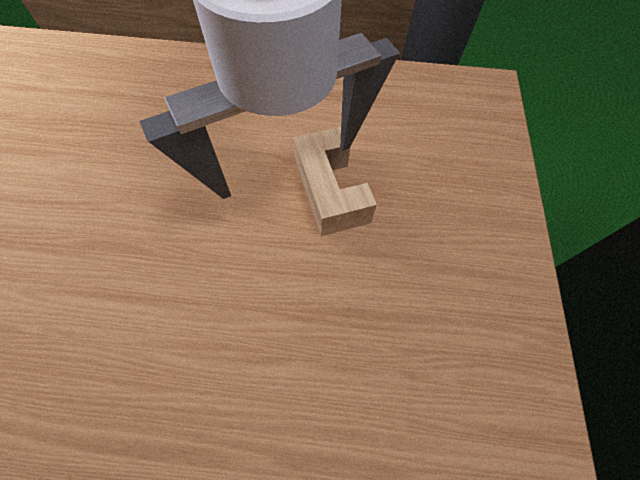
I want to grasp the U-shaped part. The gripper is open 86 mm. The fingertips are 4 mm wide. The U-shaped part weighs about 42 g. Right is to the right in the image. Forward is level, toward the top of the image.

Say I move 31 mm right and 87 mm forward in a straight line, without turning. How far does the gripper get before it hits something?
All the way
